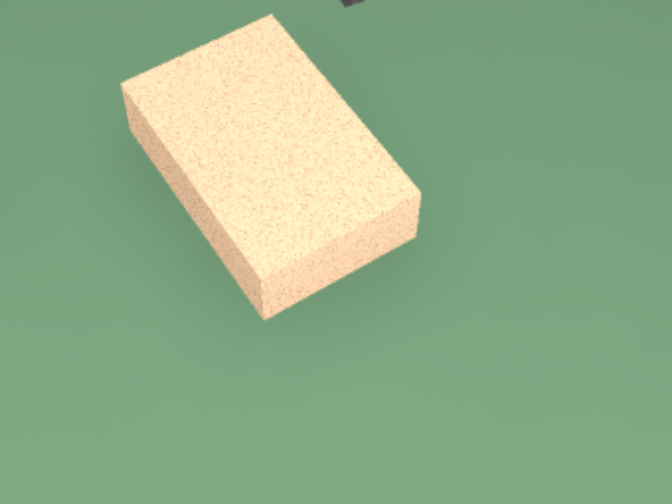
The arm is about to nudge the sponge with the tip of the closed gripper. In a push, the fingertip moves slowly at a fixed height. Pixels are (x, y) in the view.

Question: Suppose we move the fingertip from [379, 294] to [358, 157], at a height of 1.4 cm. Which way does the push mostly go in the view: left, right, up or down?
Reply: up

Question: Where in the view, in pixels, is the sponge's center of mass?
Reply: [267, 159]

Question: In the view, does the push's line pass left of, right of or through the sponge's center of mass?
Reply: Right of it

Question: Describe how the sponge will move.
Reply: It slides, and turns counterclockwise by about 20° (seen from above).
